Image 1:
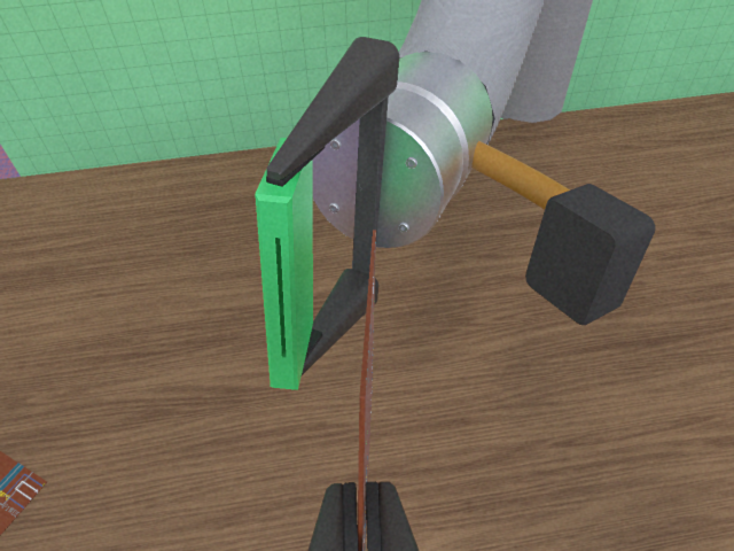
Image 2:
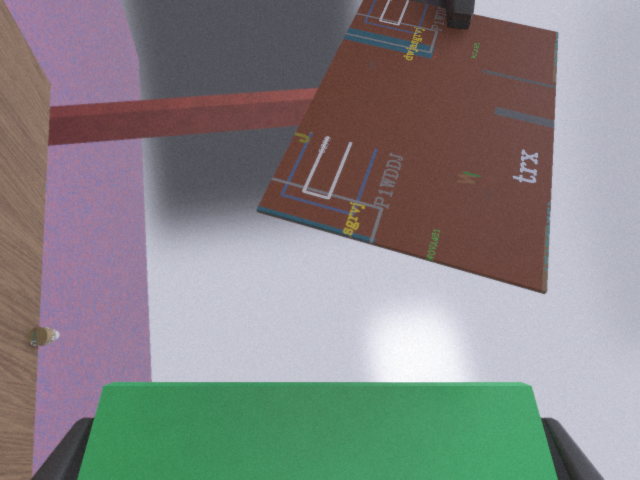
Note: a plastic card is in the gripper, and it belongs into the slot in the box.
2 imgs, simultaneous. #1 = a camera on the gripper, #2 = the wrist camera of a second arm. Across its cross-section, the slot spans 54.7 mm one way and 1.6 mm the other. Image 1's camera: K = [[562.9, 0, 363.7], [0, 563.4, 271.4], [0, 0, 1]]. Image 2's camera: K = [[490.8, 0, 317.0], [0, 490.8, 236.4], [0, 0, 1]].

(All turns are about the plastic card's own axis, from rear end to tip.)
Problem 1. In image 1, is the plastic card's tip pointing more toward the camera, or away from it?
Away
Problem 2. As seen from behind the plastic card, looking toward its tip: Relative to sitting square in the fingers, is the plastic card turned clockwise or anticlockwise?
Clockwise
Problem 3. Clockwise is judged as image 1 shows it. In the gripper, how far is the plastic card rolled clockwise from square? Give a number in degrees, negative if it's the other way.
2
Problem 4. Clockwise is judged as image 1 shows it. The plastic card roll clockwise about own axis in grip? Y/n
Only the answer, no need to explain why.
Yes
